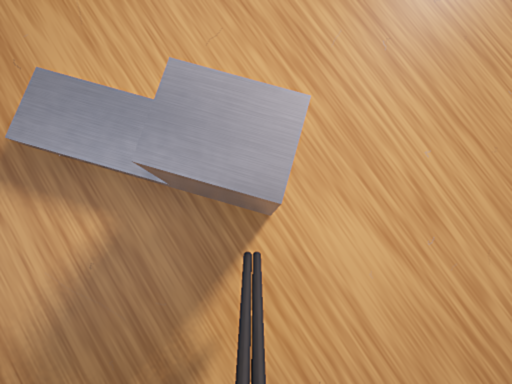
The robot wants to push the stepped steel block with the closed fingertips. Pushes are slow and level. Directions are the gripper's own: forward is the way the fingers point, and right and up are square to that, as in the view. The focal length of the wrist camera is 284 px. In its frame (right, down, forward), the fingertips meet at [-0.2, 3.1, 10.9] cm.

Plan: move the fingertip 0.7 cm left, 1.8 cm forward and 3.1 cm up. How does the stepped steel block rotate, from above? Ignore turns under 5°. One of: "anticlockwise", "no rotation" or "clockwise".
anticlockwise

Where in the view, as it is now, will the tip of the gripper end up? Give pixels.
[236, 180]

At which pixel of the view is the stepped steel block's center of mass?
[193, 144]

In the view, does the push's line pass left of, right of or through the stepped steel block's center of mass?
Right of it

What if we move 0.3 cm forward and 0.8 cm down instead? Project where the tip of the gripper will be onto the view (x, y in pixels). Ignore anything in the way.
[251, 285]

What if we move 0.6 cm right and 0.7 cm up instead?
[269, 258]
